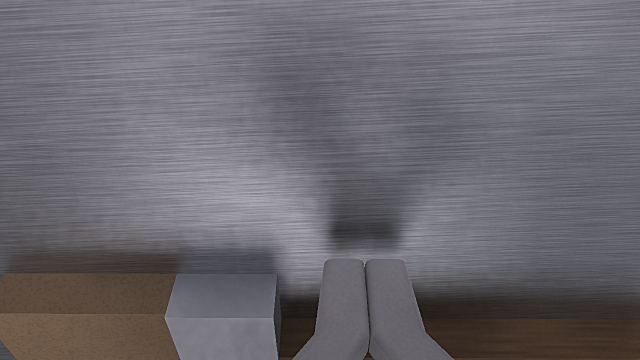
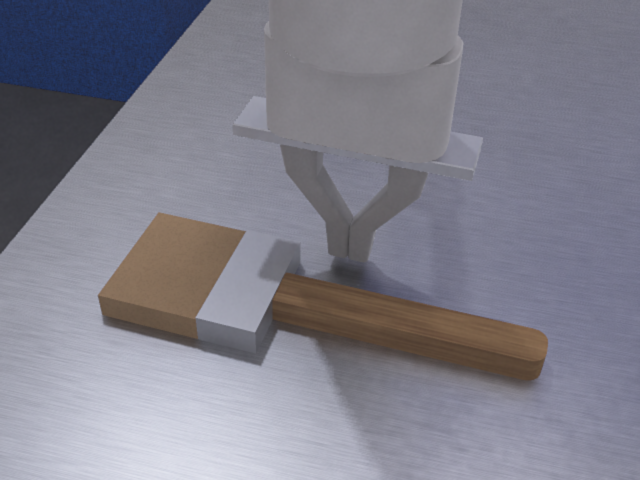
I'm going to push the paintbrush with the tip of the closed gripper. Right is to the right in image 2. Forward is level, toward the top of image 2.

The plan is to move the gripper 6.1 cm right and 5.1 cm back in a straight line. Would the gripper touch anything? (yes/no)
yes
